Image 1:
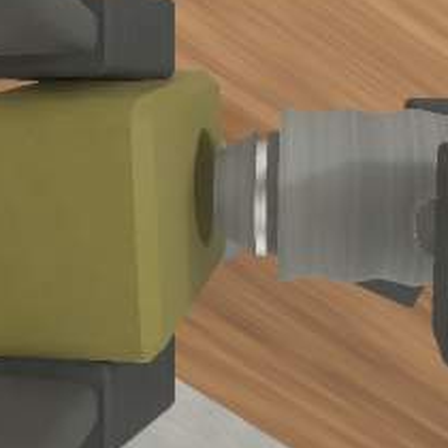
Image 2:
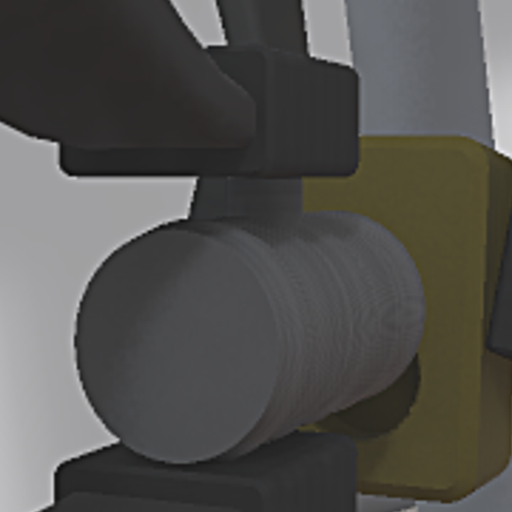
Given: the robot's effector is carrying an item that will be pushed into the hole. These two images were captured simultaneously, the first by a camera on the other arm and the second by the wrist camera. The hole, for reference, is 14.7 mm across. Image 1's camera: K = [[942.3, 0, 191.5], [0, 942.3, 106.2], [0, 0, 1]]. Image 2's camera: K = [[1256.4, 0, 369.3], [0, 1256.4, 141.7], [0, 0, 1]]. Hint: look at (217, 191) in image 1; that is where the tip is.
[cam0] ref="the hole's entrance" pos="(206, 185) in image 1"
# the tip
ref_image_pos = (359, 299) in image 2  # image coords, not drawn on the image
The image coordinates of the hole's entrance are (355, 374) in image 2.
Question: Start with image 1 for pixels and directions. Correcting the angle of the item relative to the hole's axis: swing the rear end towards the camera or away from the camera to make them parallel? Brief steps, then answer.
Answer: If it were straight, the item would be seen about 79° from end-on
It's seen about 85° from end-on
Its rear end leans 85 - 79 = 6° away from the camera, so its tip points towards the camera
So: Towards
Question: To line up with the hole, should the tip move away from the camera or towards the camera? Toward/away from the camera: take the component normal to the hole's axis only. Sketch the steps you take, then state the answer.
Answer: Image 1: tip at (217, 191), hole at (206, 185)
Image 2: tip at (359, 299), hole at (355, 374)
Let g be the gap along the axis, d the offset away from image 1's camera, and s the offset downward in image 1
s ≈ 0.7 mm
In image 1 it looks 1.3 mm out along the axis: 0.98 g + 0.2 d = 1.3
In image 2 it looks -8.0 mm across the axis (down is positive): 0.9 d - 0.44 s = -8.0
Solving: g = 3.1 mm, d = -8.5 mm
So: Away
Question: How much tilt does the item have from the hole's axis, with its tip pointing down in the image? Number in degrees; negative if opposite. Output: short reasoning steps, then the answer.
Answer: Tip at (217, 191)
20 mm back along its center line: (389, 196)
If it were straight, that would be at (390, 192)
The difference has a component of 4.1 px down in the image
At about 8.76 px/mm, that's 4.1 / 8.76 = 0.5 mm
Its rear end leans asin(0.5 / 20) = 1° that way, so its tip points up in the image
So: -1
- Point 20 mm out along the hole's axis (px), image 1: (365, 185)
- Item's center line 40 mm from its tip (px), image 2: (183, 343)
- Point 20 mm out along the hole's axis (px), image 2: (290, 387)
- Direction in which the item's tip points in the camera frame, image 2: [0.35, 0.03, 0.94]
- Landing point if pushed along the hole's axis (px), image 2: (367, 299)
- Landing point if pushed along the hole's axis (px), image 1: (192, 191)
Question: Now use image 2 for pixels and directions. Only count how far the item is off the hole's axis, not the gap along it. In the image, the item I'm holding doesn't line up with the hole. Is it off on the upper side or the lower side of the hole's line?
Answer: upper
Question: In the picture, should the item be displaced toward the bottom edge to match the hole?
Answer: Yes
